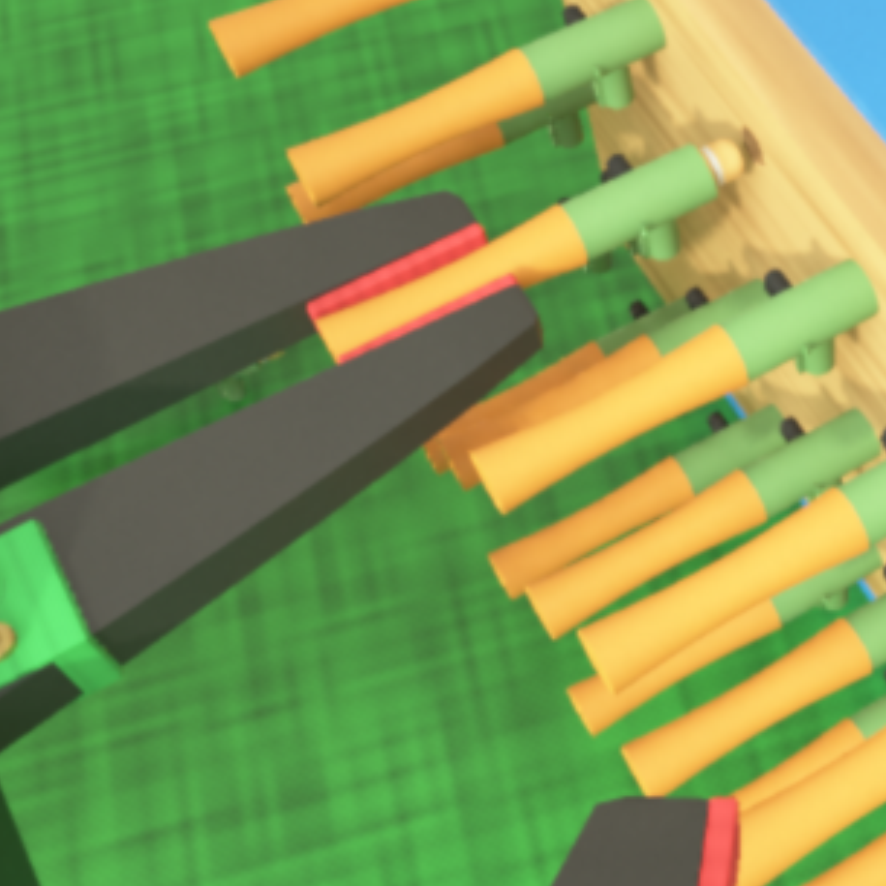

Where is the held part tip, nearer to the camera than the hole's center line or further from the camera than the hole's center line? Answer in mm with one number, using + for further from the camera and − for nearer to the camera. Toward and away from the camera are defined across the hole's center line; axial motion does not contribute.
0.0
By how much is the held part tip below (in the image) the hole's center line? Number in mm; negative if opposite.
0.0
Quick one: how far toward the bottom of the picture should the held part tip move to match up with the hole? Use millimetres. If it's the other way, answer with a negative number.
0.0
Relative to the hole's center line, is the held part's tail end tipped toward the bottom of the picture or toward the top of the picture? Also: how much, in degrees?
0°
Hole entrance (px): (752, 147)
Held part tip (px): (735, 155)
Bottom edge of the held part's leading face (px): (743, 170)
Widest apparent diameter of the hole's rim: 44 px
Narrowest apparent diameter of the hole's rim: 12 px
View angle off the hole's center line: 73°
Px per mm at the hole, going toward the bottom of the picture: 7.8
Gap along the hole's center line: 2.5 mm
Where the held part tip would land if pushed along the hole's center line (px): (752, 147)
